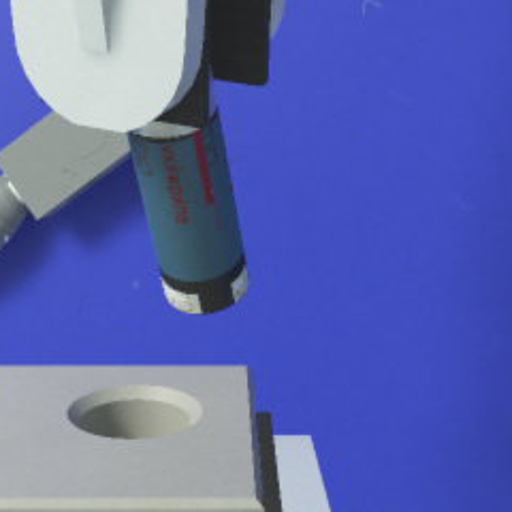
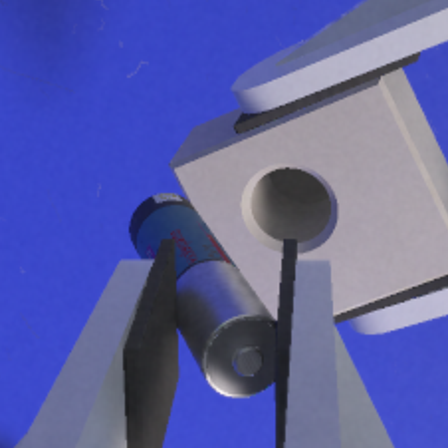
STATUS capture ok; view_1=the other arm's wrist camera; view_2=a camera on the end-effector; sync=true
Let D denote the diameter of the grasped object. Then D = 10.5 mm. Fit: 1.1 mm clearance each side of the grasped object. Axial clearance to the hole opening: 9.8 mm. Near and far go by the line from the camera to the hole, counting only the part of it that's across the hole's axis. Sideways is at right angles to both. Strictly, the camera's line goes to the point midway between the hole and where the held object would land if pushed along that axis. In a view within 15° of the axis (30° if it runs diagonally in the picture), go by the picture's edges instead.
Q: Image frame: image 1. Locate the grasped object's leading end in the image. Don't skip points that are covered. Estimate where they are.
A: (207, 286)
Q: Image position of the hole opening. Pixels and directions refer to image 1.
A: (134, 410)
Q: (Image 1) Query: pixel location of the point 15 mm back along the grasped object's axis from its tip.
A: (187, 193)
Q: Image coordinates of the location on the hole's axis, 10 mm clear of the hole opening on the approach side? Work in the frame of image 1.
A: (133, 326)
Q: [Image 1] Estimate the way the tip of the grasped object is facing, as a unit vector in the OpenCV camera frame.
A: [0.15, 0.76, 0.63]
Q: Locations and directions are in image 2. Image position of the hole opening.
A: (289, 209)
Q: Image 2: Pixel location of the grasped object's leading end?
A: (163, 225)
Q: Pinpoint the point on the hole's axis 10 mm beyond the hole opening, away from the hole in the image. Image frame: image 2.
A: (278, 236)
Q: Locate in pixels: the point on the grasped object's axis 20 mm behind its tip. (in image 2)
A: (195, 277)
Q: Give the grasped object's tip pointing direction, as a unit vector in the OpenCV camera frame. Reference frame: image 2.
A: [-0.32, -0.22, 0.92]
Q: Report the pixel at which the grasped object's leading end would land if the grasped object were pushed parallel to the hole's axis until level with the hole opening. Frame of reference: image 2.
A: (179, 199)
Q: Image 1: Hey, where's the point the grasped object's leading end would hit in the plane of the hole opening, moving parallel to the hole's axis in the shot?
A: (207, 361)
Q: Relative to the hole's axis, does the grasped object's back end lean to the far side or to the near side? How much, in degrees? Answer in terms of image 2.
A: 16° to the near side
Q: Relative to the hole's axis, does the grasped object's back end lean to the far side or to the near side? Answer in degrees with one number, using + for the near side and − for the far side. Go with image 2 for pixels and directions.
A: +16
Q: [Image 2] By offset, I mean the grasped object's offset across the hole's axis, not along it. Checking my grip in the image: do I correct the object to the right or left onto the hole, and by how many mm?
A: Right, 16 mm
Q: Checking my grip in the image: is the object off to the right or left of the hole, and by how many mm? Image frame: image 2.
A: Left, 16 mm
